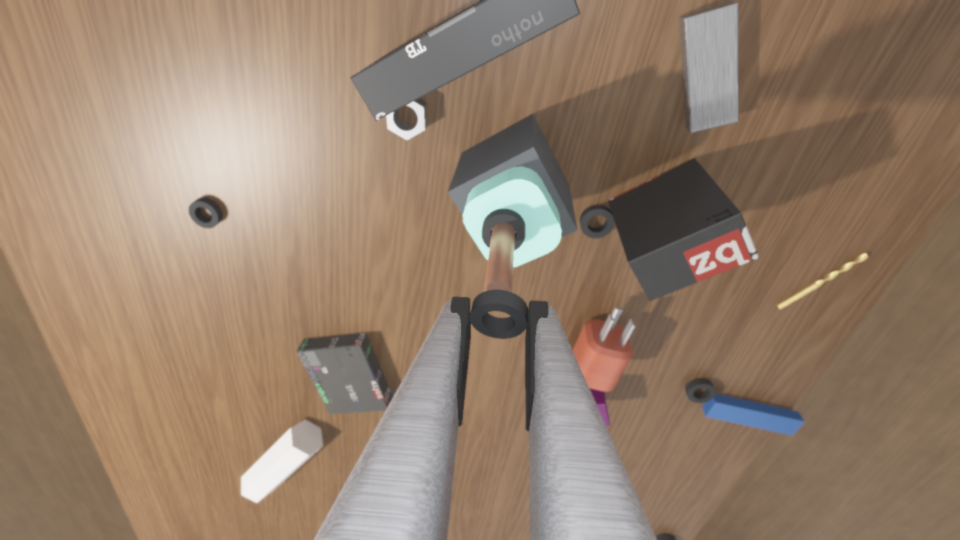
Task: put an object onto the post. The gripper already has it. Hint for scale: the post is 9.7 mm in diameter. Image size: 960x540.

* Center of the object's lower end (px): (500, 307)
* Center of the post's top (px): (497, 293)
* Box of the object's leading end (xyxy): [472, 288, 528, 324]
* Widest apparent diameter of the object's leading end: 56 px
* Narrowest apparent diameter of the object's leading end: 35 px
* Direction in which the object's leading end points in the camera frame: [0.16, -0.72, 0.68]
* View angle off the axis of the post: 36 degrees
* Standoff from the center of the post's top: 7 mm
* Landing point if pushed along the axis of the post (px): (501, 294)
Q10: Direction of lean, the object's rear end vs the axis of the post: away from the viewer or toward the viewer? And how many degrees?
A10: 14 degrees away
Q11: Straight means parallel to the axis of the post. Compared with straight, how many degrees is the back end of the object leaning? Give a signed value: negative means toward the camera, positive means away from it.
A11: +14°
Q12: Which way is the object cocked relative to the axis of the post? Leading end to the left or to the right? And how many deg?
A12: 3 degrees right
